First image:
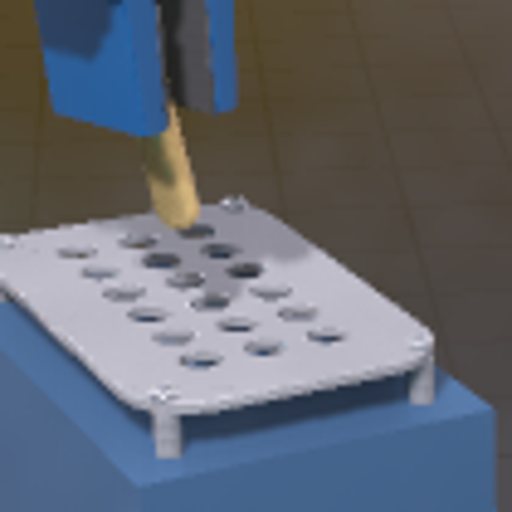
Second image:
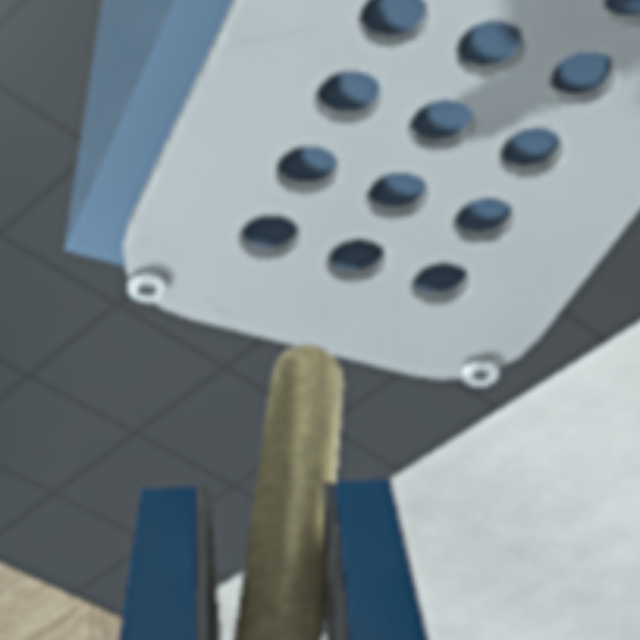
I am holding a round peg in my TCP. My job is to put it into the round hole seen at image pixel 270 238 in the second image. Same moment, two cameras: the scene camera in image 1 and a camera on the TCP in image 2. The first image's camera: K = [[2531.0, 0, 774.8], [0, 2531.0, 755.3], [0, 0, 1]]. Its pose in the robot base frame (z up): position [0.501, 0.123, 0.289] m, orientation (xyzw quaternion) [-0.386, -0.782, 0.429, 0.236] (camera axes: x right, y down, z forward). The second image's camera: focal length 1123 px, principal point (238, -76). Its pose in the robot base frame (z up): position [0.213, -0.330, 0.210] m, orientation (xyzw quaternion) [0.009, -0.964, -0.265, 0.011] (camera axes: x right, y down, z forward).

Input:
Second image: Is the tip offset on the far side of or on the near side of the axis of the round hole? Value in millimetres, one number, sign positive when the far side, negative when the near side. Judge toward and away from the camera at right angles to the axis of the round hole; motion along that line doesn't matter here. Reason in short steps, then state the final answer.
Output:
The second image: tip at (310, 354), round hole at (270, 238)
The first image: tip at (182, 227), round hole at (201, 358)
Let g be the gap along the axis, d the offset away from the second image's camera, and s the offset to the right in the second image
s ≈ 3.9 mm
In the second image it looks 12.8 mm out along the axis: 0.72 g + 0.69 d - 0.01 s = 12.8
In the first image it looks 23.8 mm out along the axis: 0.92 g - 0.26 d + 0.28 s = 23.8
Solving: g = 23.1 mm, d = -5.5 mm
Answer: -5.5

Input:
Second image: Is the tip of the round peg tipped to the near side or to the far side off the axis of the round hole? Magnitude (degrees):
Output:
Far side, 3°

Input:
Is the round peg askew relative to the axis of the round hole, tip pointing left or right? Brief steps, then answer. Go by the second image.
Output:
Tip at (310, 354)
30 mm back along its center line: (279, 620)
If it were straight, that would be at (334, 633)
The difference has a component of 54.0 px left
At about 11.14 px/mm, that's 54.0 / 11.14 = 4.8 mm
Its tail end leans asin(4.8 / 30) = 9° that way, so its tip points right
Answer: Right
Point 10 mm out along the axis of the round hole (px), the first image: (196, 307)
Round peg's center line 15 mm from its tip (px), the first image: (162, 151)
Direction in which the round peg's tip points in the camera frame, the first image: [0.10, 0.79, 0.61]
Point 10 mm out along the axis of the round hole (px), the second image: (273, 297)
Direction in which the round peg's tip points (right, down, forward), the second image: [0.15, -0.46, 0.87]
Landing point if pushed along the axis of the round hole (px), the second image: (297, 205)
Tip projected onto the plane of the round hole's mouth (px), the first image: (193, 345)

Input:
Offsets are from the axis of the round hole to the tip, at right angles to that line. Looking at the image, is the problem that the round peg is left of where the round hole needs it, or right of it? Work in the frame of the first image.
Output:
It's left of it.

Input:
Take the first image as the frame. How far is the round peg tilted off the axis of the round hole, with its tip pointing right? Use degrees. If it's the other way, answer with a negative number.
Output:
9

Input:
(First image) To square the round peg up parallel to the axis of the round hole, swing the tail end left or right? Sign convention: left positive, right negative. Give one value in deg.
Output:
-9
